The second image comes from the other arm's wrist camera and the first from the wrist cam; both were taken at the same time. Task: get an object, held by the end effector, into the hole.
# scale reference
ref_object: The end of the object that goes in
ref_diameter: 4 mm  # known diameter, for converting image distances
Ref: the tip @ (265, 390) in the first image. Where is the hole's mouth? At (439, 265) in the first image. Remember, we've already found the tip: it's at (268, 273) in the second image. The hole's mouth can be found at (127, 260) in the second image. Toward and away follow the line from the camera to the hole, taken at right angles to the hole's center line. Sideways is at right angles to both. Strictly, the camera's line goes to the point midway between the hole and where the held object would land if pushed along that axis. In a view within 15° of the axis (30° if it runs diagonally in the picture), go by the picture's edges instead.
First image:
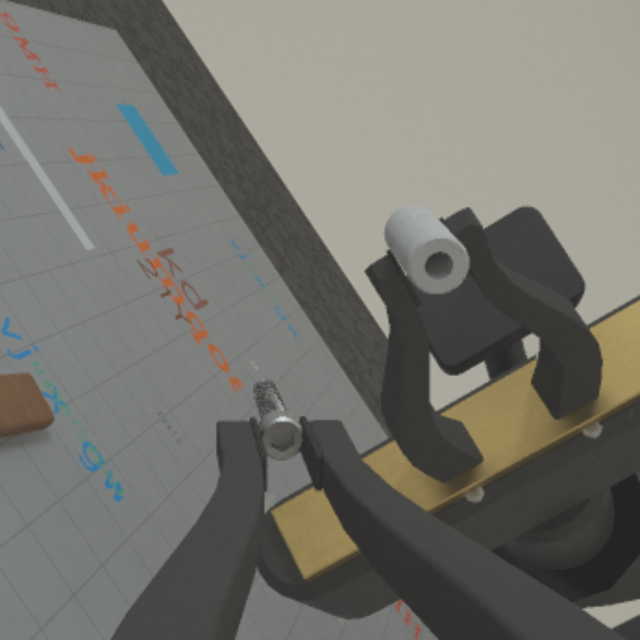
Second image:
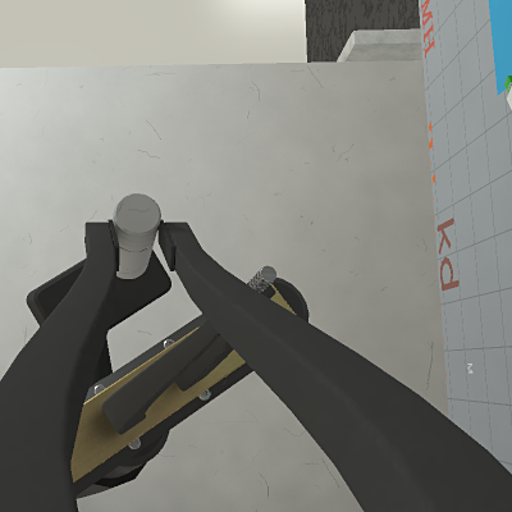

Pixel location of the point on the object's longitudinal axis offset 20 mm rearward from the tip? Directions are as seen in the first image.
(278, 429)
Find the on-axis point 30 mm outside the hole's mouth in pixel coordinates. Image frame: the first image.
(486, 323)
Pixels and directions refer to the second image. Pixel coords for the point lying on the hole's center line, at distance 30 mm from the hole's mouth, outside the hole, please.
(117, 305)
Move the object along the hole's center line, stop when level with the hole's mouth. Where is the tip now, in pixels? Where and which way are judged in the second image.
(273, 266)
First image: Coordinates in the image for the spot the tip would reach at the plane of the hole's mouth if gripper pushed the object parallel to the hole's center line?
(263, 381)
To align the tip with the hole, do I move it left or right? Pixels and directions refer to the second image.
left
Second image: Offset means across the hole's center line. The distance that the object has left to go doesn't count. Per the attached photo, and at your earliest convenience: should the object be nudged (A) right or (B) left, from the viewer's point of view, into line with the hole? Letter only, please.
B
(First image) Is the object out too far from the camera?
Yes
